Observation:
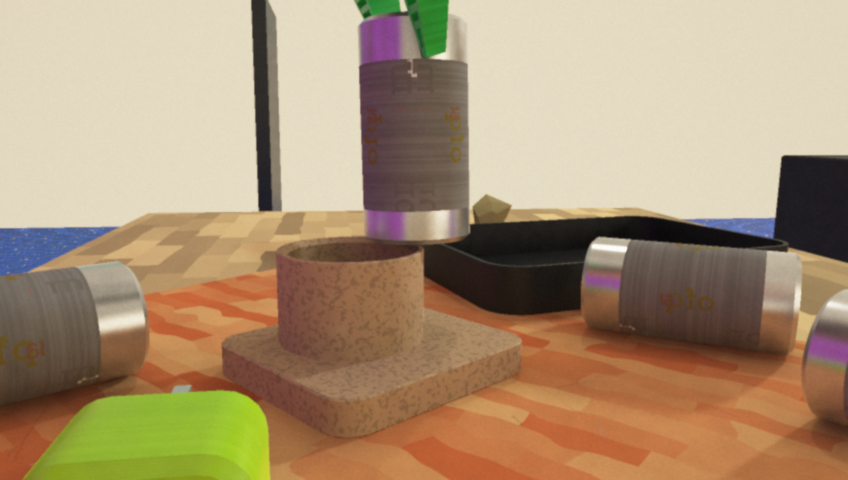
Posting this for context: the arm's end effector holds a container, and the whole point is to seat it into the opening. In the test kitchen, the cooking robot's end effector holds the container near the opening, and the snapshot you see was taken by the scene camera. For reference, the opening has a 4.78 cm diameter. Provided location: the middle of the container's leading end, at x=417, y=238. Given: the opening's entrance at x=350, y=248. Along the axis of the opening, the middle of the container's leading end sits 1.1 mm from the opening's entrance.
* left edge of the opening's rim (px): x=287, y=248
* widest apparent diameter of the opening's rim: 127 px
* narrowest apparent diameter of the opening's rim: 23 px
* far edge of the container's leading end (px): x=415, y=232
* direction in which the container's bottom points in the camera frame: [0.02, 0.99, 0.13]
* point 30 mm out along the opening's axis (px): x=349, y=168
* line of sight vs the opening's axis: 79.4 degrees
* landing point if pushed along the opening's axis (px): x=417, y=240
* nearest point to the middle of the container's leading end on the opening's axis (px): x=350, y=245
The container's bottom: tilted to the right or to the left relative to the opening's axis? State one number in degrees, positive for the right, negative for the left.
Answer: 1.5
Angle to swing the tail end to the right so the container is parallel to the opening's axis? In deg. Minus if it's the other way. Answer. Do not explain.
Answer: 1.5
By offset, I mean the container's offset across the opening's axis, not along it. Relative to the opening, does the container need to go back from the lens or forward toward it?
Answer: Forward toward the lens, 16 mm.
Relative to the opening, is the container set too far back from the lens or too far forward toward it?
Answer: Too far back from the lens, 16 mm.
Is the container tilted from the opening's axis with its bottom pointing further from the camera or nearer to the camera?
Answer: nearer
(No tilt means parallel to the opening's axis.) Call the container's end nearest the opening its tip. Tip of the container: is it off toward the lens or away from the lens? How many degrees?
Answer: Toward the lens, 2.3°
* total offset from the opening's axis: 30 mm
